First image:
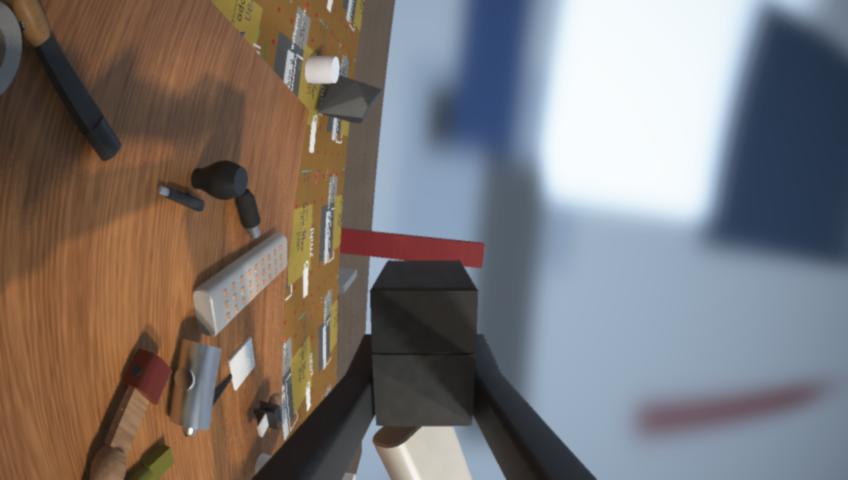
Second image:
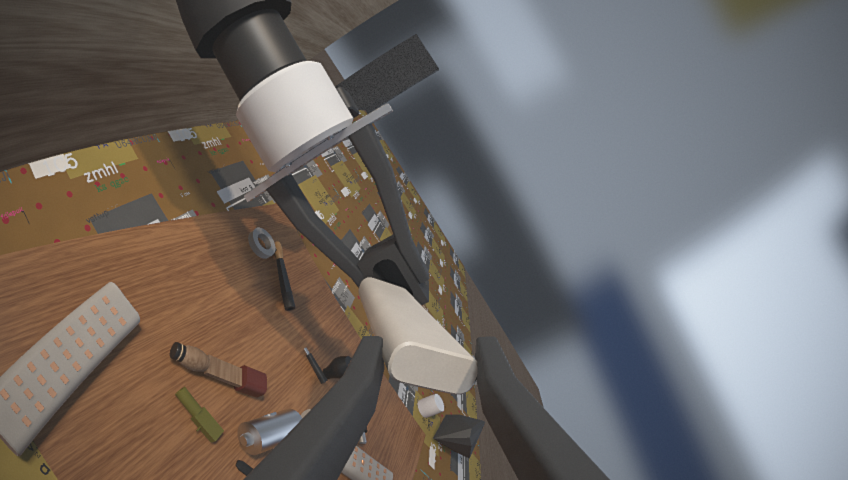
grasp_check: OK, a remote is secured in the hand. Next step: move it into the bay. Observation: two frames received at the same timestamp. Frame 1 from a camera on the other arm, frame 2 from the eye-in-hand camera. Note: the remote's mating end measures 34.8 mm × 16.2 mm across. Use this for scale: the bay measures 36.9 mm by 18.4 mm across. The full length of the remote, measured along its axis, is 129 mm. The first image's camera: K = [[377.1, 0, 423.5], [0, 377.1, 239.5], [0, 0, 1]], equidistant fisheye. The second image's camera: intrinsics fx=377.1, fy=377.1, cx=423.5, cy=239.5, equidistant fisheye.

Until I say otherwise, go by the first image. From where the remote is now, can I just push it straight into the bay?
No. Swing the remote's rear end 17° left, pivoting on its tip. Twist it 39° clockwise, as seen from its rear end. Shift the remote 0.60 cm right. Then guide it straight in.
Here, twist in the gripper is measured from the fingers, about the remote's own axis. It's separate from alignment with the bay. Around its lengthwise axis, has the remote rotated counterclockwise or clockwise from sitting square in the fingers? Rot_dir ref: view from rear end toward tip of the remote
clockwise
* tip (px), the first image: (408, 418)
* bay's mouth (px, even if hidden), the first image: (423, 390)
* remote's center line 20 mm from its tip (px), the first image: (423, 455)
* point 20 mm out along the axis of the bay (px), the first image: (423, 432)
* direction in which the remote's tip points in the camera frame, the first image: [-0.30, -0.95, -0.11]
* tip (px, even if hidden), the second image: (383, 293)
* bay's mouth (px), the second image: (393, 283)
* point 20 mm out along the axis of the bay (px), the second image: (390, 293)
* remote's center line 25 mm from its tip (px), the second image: (389, 302)
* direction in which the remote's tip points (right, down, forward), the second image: [-0.25, -0.08, 0.97]
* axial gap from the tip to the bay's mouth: 1.30 cm
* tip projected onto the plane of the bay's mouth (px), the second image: (385, 287)
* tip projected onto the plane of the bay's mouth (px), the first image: (408, 390)
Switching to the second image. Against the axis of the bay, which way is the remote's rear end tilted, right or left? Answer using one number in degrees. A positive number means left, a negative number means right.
-12
